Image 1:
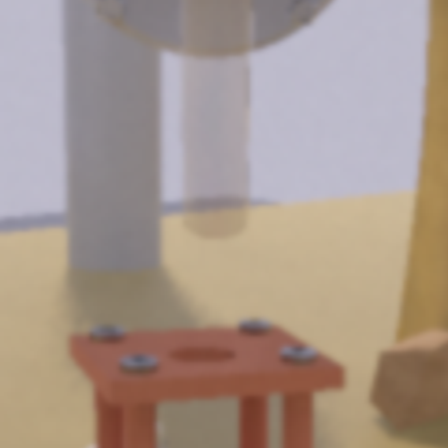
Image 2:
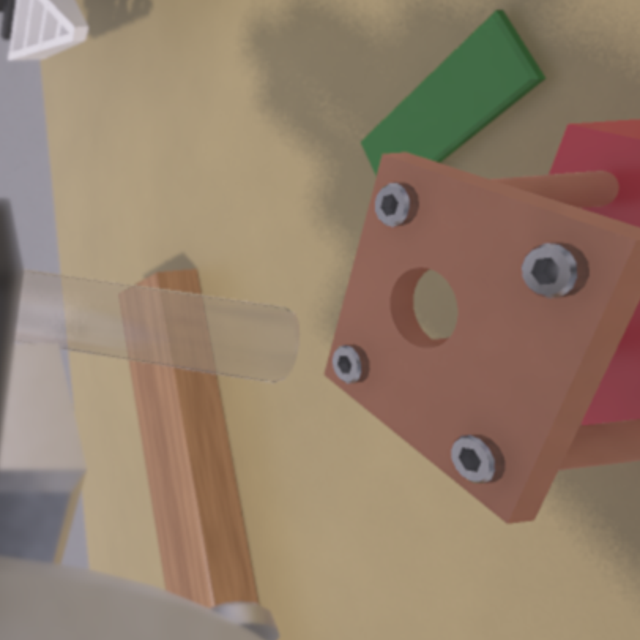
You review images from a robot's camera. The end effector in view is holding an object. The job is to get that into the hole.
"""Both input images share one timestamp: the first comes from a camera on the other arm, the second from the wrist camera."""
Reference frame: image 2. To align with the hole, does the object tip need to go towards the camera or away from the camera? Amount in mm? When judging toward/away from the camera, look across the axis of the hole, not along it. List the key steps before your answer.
Image 2: leading end at (285, 346), hole at (421, 307)
Image 1: leading end at (215, 225), hole at (201, 354)
Let g be the gap along the axis, d the offset away from image 2's camera, and s the offset downward in image 2
s ≈ 3.3 mm
In image 2 it looks 14.8 mm out along the axis: 0.75 g + 0.67 d - 0.01 s = 14.8
In image 1 it looks 20.1 mm out along the axis: 0.97 g - 0.15 d + 0.16 s = 20.1
Solving: g = 20.1 mm, d = -0.4 mm
=> 0.4 mm away
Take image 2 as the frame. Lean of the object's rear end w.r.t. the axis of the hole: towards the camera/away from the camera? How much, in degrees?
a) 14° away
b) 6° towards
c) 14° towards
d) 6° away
a
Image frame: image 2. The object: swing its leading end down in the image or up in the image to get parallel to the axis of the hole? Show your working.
Leading end at (285, 346)
30 mm back along its center line: (52, 310)
If it were straight, that would be at (61, 367)
The difference has a component of 59.0 px up in the image
At about 7.65 px/mm, that's 59.0 / 7.65 = 7.7 mm
Its rear end leans asin(7.7 / 30) = 15° that way, so its leading end points down in the image
=> Up
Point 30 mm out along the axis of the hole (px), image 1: (201, 161)
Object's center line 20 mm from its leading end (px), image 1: (215, 103)
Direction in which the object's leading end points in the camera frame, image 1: [-0.04, 0.81, 0.58]
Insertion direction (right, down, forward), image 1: [-0.02, 0.96, 0.26]
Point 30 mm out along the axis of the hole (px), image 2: (208, 327)
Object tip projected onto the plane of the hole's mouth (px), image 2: (427, 332)
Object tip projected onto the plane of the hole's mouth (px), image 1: (214, 351)
